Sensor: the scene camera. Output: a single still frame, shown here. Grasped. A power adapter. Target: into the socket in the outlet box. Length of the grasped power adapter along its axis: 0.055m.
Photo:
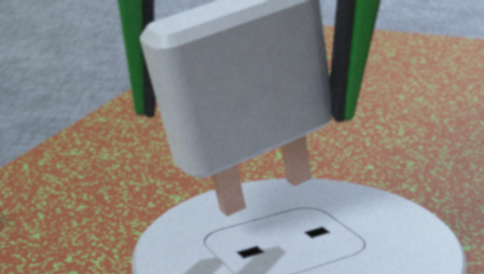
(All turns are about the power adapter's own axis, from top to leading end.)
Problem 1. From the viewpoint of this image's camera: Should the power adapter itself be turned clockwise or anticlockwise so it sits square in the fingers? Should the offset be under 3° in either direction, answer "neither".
clockwise
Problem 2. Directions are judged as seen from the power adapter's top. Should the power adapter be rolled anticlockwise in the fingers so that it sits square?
no
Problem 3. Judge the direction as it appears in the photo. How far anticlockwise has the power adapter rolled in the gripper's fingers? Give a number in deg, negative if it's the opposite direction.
25
